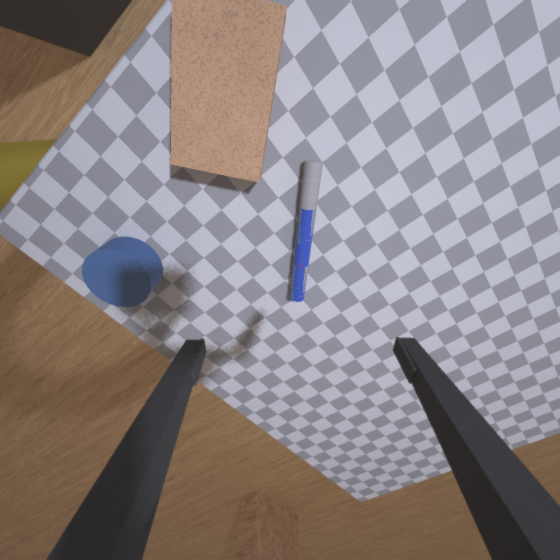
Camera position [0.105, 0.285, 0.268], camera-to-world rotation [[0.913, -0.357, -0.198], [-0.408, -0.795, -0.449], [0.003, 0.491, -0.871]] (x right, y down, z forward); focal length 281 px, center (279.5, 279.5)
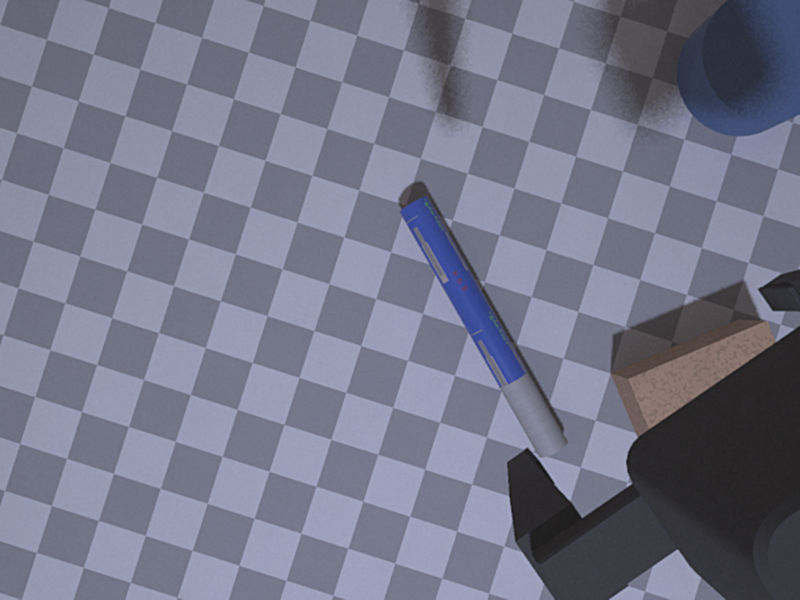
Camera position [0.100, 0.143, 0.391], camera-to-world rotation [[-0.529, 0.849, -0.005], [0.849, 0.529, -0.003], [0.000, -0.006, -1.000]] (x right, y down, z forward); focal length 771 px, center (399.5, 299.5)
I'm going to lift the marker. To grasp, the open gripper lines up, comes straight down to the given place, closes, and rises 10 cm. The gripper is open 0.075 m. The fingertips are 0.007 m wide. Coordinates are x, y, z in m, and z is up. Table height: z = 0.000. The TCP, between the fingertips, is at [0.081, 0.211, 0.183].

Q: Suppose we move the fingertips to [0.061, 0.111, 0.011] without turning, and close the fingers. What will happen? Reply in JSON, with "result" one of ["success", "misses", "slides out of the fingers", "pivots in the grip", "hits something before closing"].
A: {"result": "misses"}

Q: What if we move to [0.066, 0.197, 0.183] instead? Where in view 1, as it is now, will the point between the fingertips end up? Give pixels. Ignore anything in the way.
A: [278, 377]
